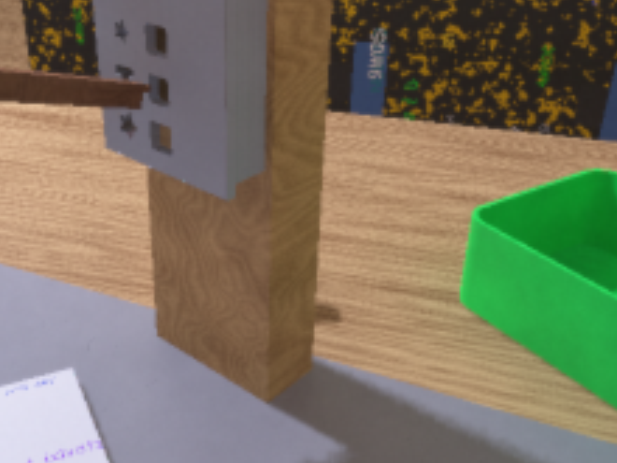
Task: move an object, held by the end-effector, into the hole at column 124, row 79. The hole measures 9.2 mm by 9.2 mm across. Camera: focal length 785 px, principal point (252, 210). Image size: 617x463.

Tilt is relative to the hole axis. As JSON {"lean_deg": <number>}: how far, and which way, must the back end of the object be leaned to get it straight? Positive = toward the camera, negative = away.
{"lean_deg": -18.2}
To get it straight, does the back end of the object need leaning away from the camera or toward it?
Away from the camera
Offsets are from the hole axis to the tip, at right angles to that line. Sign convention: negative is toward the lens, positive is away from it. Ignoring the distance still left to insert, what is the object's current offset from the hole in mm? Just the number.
-12
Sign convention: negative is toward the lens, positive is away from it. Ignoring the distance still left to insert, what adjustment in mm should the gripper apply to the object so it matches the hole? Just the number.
12
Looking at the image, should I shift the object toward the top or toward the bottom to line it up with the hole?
Shift it toward the top of the image.
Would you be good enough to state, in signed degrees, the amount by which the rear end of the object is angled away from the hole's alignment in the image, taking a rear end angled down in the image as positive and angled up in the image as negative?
-13.3°
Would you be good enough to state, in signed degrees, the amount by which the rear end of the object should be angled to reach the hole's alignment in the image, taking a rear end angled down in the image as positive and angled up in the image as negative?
+13.3°
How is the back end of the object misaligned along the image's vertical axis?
Tilted up
